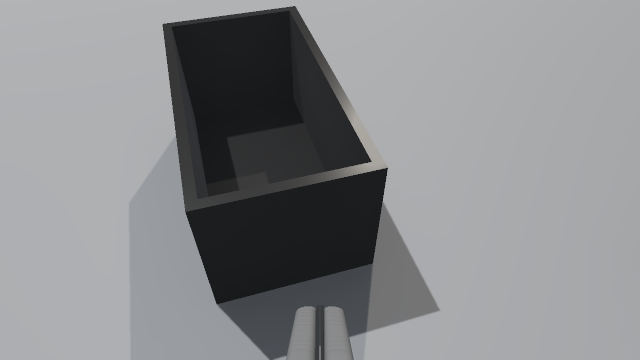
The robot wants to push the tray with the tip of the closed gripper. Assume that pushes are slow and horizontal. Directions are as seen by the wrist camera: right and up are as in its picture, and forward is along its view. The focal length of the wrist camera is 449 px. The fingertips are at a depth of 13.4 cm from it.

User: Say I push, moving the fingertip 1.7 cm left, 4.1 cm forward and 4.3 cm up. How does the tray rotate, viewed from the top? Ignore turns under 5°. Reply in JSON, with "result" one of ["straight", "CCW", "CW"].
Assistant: {"result": "straight"}
